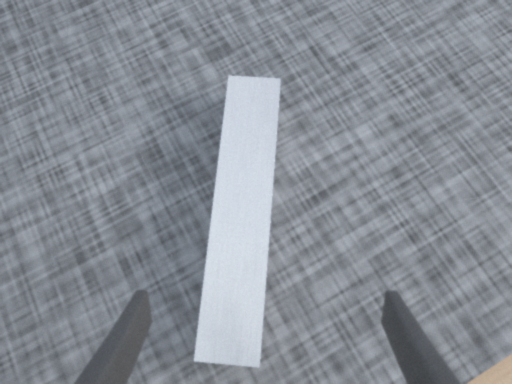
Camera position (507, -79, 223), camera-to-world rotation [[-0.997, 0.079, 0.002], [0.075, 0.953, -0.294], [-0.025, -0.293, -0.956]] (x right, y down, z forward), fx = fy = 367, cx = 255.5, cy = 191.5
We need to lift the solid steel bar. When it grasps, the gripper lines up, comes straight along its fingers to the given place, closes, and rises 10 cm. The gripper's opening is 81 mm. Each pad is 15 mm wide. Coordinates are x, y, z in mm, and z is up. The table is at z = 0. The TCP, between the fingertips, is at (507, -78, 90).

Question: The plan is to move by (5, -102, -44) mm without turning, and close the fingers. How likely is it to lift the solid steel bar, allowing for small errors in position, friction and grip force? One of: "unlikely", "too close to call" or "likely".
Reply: unlikely

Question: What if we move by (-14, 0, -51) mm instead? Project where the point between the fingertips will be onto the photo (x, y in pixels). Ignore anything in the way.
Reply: (295, 304)

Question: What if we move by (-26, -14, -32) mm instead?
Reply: (321, 270)
